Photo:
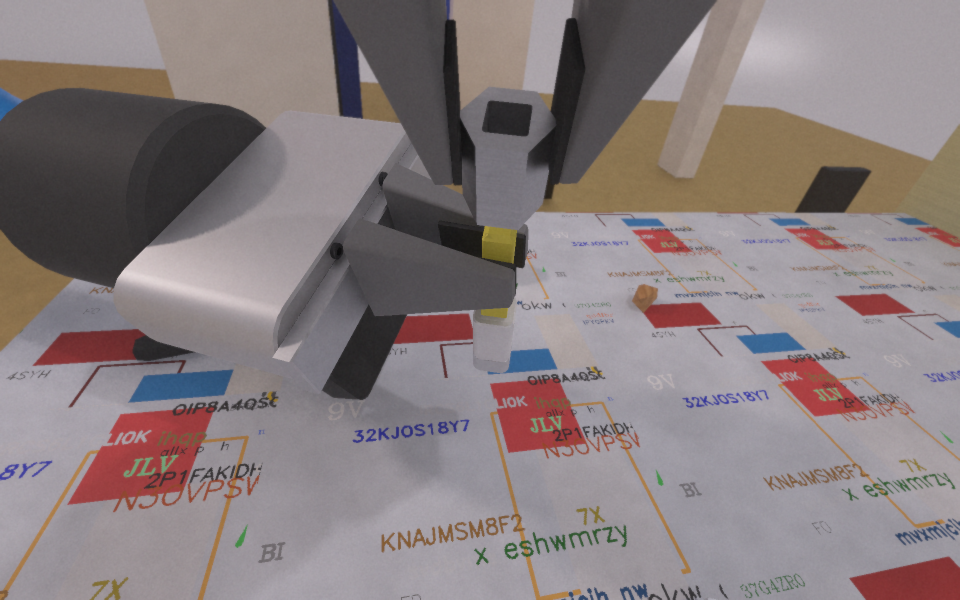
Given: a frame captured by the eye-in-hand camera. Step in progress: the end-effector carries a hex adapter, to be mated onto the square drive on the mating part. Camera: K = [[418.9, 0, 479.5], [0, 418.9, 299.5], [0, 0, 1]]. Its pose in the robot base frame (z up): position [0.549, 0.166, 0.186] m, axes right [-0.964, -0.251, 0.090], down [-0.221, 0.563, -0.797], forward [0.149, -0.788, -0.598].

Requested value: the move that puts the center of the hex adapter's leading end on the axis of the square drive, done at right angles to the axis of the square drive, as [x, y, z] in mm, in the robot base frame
[0.0, 0.0, 0.0]
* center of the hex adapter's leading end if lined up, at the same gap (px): [502, 200]

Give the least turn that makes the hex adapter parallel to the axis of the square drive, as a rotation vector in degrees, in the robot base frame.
[8, 2, -1]
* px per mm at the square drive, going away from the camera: 2.5
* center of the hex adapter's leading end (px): [502, 200]

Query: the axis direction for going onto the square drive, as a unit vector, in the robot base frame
[0.00, -0.32, -0.95]

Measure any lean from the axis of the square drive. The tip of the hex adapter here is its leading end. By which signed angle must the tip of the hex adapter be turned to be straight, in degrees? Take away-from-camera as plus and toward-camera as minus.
-9°
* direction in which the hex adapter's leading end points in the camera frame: [0.00, 0.45, 0.89]

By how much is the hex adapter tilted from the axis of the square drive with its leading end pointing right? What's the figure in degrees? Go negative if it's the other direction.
0
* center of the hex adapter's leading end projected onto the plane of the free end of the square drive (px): [500, 227]
